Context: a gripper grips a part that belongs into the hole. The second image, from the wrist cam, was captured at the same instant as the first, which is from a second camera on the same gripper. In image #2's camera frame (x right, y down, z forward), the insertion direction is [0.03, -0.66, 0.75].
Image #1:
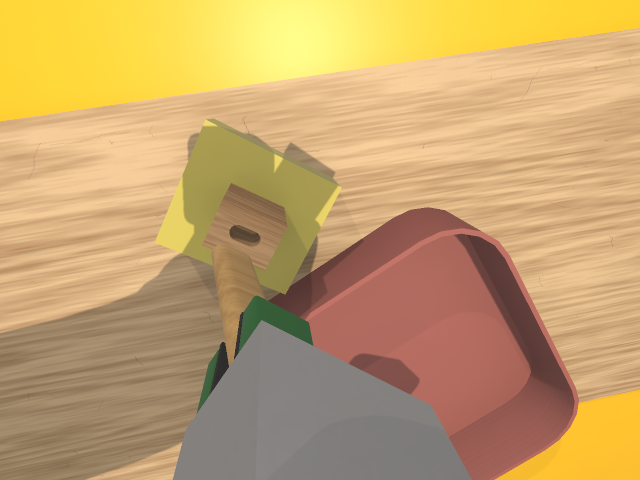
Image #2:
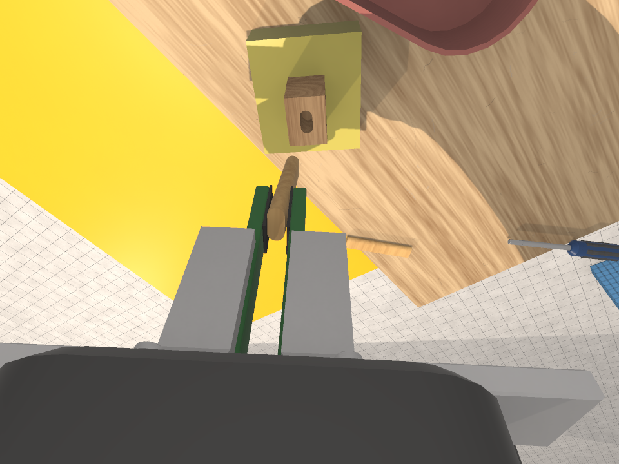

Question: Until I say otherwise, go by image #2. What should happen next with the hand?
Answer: Swing the part's tail end 3° to the right and 12° away from the viewer, pivoting on its tip. Twist it 7° anticlockwise, as seen from its tail end. Move the part 4.5 mm to the right and 4.5 mm toward the viewer. Then guide it straight in.
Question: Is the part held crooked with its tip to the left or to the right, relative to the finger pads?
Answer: Right
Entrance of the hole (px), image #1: (244, 235)
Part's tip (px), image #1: (231, 258)
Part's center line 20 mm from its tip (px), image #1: (242, 297)
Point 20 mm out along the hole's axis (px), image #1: (241, 256)
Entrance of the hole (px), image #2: (306, 122)
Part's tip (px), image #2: (292, 168)
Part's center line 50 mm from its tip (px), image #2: (277, 220)
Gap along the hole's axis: 36.8 mm
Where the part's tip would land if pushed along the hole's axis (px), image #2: (296, 129)
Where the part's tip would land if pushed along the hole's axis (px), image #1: (241, 219)
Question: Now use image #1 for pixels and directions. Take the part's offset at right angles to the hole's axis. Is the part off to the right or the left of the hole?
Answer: It's off to the left.
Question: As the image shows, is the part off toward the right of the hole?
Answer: No
